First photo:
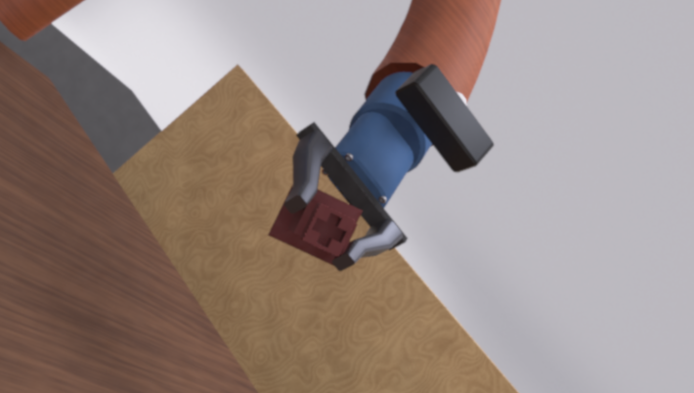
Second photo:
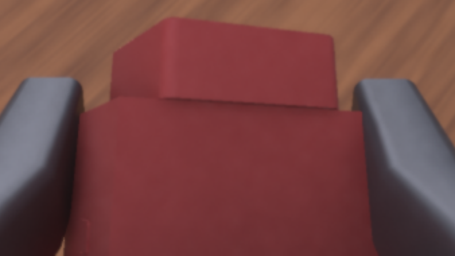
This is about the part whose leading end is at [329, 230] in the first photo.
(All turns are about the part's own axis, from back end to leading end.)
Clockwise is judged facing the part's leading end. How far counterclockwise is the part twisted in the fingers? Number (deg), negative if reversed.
24
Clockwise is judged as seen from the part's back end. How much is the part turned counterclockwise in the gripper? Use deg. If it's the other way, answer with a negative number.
-24
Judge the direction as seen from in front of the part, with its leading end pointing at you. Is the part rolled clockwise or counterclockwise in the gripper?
Counterclockwise
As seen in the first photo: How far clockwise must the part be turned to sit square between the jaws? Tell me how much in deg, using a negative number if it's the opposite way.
24
